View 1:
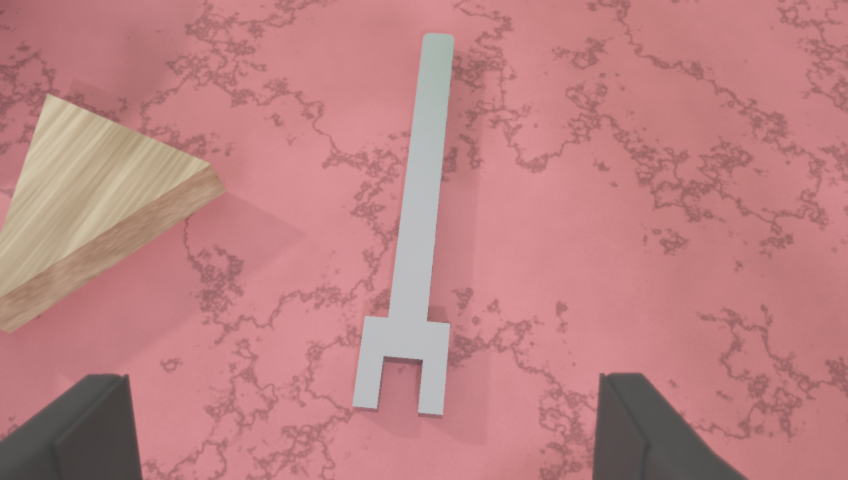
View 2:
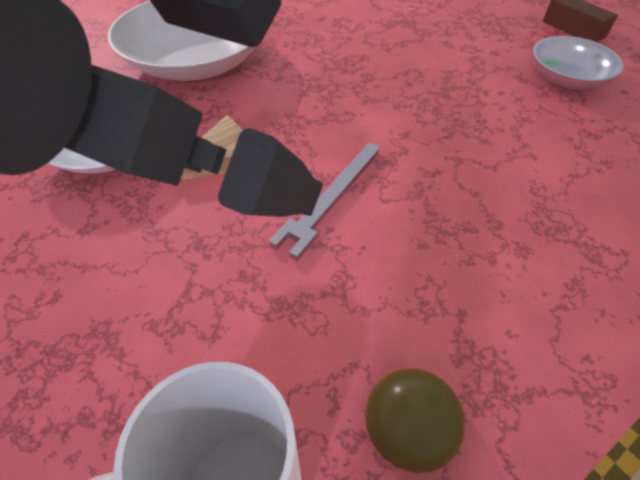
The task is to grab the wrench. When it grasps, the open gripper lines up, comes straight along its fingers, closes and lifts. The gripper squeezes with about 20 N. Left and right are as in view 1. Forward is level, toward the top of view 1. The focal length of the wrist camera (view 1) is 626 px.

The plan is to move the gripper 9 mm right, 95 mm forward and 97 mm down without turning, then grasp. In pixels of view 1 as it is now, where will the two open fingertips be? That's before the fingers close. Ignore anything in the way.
(320, 206) and (525, 205)

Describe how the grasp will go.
It's held firmly, and lifts cleanly.

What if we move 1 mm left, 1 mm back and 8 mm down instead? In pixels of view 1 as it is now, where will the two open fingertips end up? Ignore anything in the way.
(149, 449) and (578, 448)

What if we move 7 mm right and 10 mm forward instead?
(186, 373) and (626, 371)

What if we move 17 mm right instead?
(238, 434) and (694, 433)

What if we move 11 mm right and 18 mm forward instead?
(218, 326) and (644, 325)

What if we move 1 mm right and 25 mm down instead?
(191, 452) and (567, 451)
